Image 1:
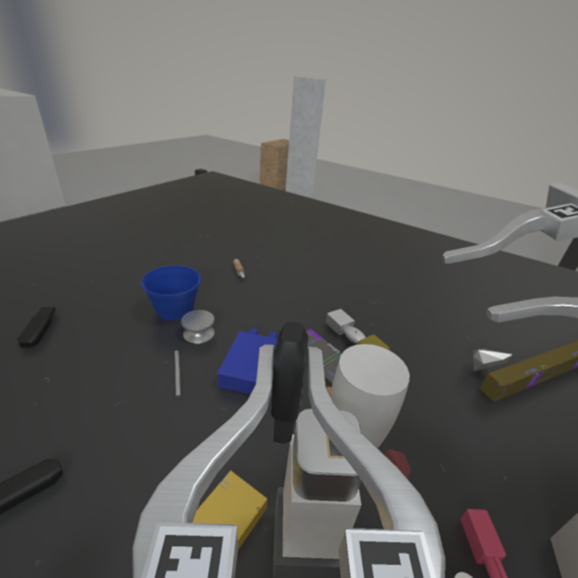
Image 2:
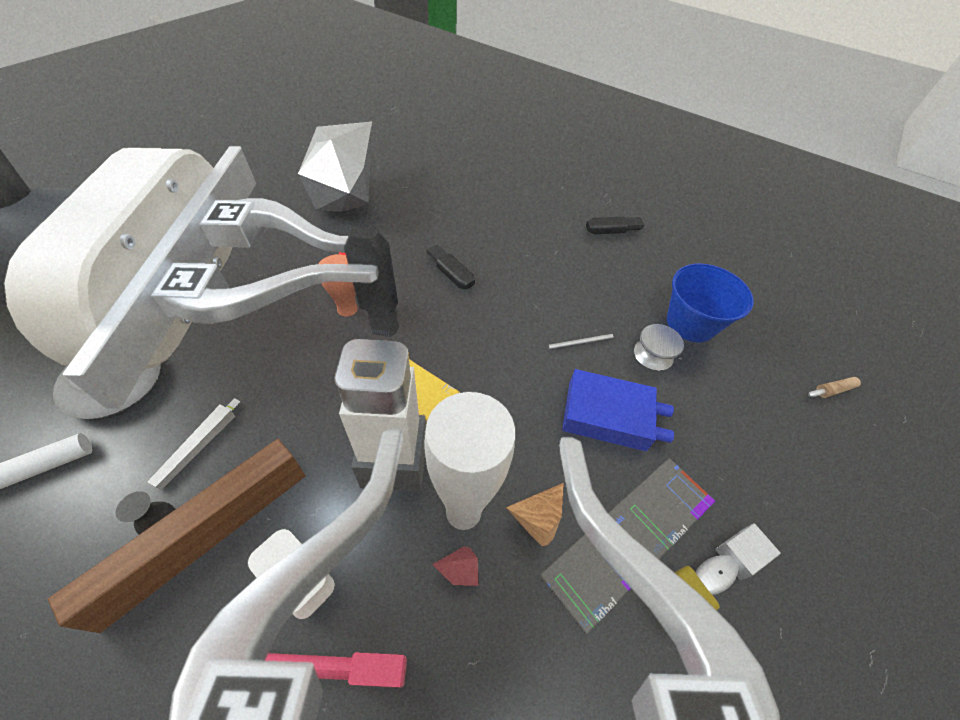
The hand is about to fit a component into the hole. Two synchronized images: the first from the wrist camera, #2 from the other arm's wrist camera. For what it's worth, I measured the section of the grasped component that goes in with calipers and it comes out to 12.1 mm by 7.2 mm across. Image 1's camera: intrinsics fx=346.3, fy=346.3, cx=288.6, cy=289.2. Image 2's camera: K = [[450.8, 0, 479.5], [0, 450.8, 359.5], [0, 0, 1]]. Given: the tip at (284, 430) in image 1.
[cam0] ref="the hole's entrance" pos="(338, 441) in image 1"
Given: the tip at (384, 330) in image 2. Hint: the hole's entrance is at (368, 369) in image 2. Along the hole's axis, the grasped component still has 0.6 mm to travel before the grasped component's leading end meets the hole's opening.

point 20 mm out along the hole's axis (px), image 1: (346, 410)
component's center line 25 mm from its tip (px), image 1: (287, 391)
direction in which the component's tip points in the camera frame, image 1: [-0.06, 0.82, 0.56]
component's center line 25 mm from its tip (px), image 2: (376, 291)
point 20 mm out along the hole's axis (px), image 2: (361, 341)
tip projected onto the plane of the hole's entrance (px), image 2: (384, 331)
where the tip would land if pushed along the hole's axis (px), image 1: (284, 431)
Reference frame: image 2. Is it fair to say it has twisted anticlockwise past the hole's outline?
No
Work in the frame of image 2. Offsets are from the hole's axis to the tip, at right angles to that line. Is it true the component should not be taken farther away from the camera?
Yes
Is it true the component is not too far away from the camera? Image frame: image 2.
No
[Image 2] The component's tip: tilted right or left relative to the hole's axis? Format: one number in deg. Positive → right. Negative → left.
1
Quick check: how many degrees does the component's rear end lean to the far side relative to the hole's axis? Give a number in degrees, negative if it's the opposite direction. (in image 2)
2
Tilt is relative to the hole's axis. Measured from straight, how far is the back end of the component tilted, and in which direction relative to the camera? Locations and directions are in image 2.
2°, away from the camera
